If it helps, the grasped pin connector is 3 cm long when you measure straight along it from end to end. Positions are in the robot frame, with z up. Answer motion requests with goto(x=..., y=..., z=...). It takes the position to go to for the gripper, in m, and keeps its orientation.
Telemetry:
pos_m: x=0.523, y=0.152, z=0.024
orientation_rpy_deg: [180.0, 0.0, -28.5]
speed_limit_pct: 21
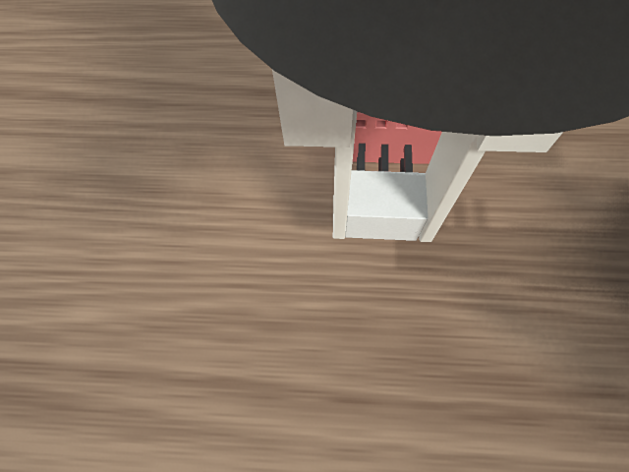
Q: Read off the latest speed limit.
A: 21%
